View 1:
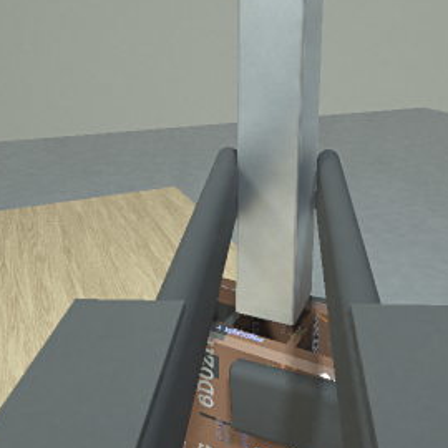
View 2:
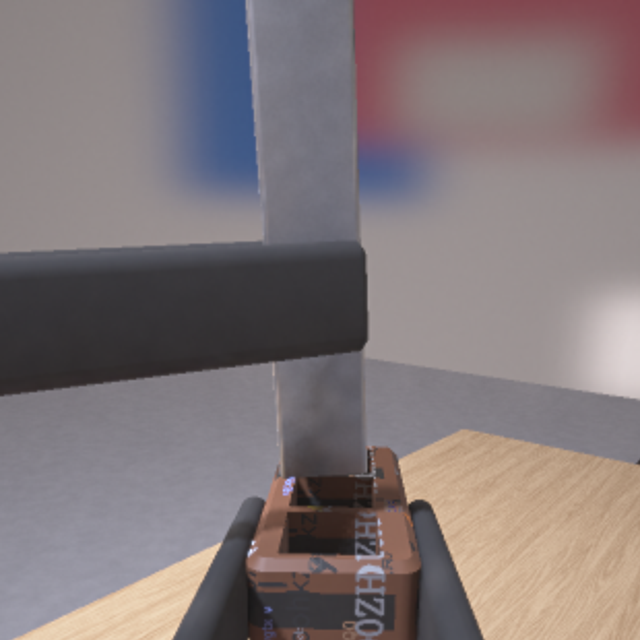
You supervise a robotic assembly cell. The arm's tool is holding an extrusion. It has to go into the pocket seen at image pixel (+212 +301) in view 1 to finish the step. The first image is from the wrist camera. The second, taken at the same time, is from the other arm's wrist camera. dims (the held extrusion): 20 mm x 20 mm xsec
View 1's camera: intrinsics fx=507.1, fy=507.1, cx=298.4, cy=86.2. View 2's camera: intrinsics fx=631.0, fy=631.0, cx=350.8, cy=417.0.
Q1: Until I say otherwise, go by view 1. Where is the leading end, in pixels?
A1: [274, 300]
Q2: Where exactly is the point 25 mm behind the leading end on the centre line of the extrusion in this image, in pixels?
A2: [276, 230]
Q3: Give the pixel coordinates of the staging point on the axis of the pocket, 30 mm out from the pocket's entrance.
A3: [212, 221]
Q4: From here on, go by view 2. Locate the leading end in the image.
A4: [322, 460]
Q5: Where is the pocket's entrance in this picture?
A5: [335, 459]
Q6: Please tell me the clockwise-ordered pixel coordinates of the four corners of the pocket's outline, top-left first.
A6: [302, 447], [370, 449], [372, 472], [296, 471]
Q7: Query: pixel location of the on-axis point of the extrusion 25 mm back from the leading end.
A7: [316, 358]
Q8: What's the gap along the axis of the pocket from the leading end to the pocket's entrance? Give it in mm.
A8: 8.8 mm
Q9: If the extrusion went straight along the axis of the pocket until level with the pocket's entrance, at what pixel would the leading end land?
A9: [321, 494]
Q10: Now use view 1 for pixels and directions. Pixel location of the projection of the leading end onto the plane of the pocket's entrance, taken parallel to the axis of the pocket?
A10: [274, 325]
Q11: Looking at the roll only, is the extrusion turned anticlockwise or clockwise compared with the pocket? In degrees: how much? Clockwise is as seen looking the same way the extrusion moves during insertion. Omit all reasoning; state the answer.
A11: 6° anticlockwise
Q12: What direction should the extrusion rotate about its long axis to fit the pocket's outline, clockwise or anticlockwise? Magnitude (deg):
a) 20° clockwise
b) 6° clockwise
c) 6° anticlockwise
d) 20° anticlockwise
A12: b
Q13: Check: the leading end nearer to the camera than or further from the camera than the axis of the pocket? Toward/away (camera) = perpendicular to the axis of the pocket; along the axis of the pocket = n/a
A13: nearer
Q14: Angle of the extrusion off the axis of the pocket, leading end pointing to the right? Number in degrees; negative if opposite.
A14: 0
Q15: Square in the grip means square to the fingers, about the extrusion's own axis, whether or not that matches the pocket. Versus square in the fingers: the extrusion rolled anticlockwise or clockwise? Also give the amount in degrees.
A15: 19° clockwise
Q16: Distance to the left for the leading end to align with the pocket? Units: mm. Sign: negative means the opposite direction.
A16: 21.3
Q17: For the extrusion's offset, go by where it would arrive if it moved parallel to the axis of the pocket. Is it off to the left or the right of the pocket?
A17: right
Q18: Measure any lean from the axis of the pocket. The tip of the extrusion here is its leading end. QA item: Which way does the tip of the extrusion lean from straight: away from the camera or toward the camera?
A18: The tip leans 4° away from the camera.
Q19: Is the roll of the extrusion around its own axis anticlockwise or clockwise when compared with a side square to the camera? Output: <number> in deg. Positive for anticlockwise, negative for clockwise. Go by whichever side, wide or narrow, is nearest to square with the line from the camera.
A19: -20
